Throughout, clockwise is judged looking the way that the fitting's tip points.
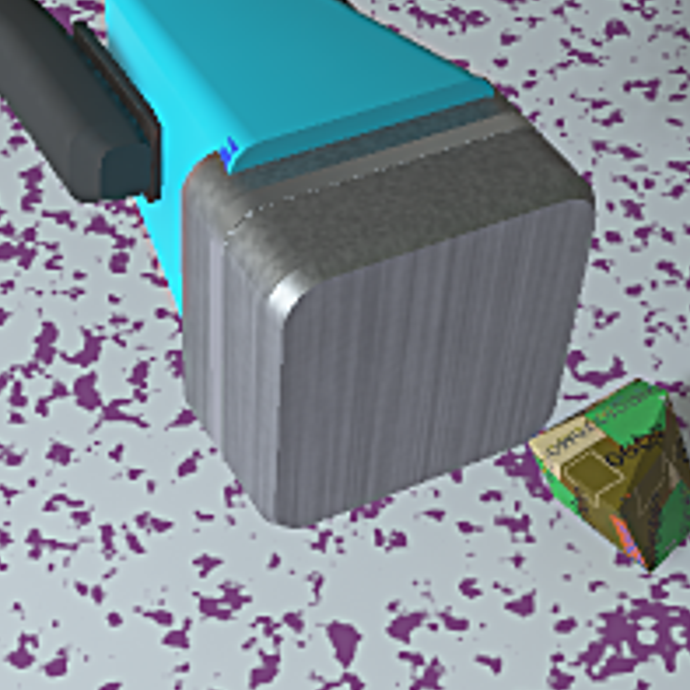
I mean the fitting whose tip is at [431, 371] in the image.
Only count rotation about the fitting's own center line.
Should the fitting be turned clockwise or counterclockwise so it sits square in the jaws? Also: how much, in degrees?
counterclockwise, 6°
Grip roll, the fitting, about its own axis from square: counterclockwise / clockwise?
clockwise
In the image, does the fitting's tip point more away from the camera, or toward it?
toward
